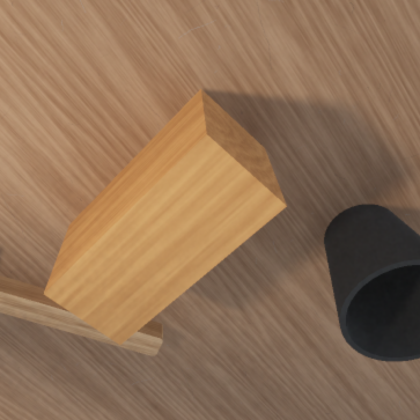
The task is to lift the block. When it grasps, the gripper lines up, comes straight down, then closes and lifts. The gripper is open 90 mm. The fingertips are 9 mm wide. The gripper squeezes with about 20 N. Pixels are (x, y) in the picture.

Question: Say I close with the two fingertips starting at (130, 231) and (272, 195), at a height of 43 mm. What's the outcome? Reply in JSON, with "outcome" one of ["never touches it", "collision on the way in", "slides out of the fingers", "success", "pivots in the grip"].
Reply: {"outcome": "collision on the way in"}
